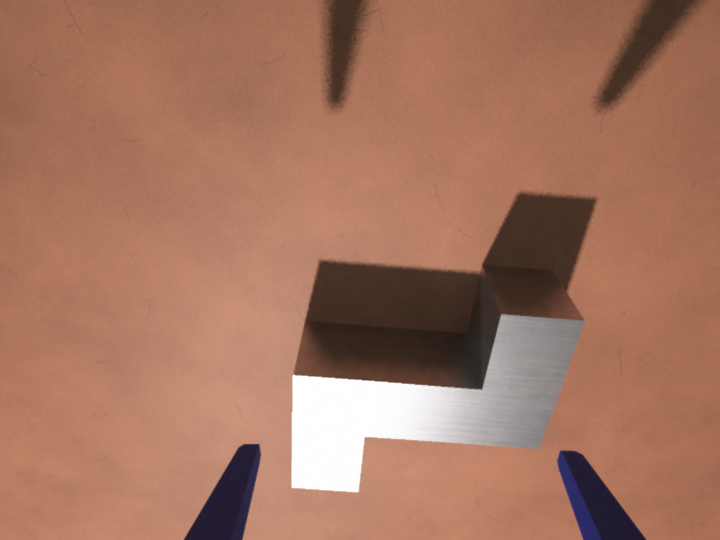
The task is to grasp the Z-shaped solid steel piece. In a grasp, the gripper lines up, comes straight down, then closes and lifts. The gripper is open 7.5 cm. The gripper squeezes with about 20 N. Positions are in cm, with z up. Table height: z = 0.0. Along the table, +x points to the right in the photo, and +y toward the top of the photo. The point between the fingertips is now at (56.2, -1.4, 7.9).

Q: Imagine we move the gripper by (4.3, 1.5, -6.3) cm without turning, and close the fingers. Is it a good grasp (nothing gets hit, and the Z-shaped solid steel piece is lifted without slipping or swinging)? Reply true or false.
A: false

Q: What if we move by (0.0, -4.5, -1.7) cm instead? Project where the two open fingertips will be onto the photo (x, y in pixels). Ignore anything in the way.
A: (284, 504) and (514, 509)

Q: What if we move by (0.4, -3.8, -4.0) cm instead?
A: (304, 435) and (514, 439)
